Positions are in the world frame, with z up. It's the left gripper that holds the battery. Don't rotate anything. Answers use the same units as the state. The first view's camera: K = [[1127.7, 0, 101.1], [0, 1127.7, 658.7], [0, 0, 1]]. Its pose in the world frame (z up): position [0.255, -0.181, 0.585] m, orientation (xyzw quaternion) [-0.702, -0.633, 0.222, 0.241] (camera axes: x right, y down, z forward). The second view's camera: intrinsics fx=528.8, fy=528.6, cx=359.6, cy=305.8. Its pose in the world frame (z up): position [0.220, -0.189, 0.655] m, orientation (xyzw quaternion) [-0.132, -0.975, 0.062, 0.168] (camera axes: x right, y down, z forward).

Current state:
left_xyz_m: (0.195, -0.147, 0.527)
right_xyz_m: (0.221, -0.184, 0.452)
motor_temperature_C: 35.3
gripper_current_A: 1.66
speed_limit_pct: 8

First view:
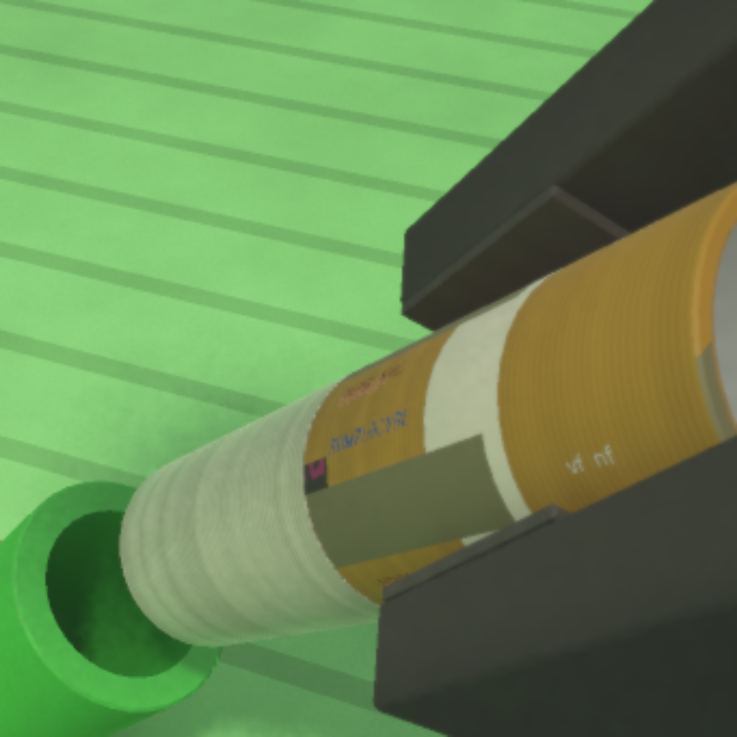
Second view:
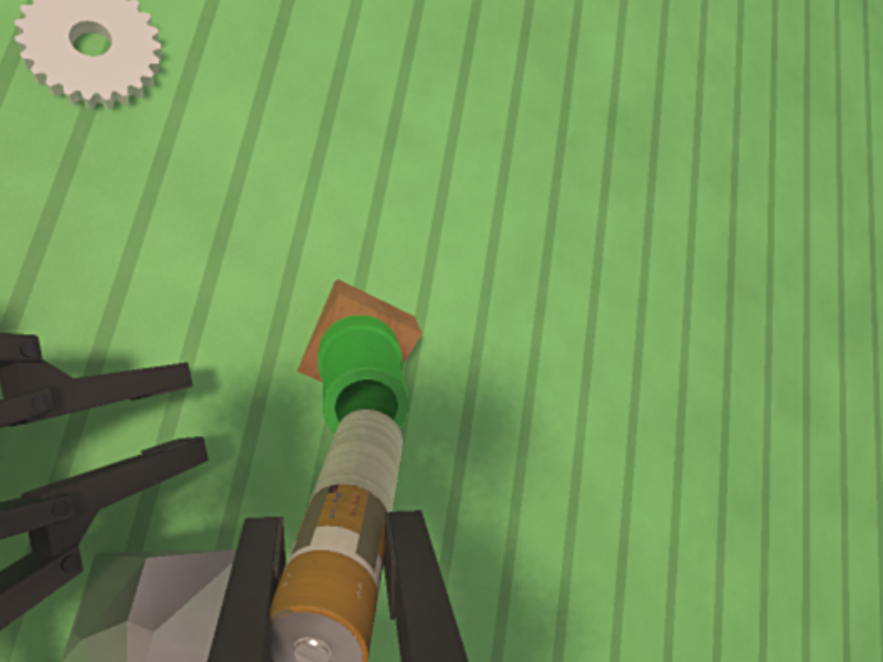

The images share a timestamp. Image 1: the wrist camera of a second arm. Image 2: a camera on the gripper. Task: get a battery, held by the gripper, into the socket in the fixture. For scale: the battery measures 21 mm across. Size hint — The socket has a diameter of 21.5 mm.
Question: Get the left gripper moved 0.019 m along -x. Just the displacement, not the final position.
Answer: (-0.019, 0.000, 0.000)
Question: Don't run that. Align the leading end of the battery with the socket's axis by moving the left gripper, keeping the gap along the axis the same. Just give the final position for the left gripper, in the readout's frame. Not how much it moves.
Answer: (0.195, -0.148, 0.528)
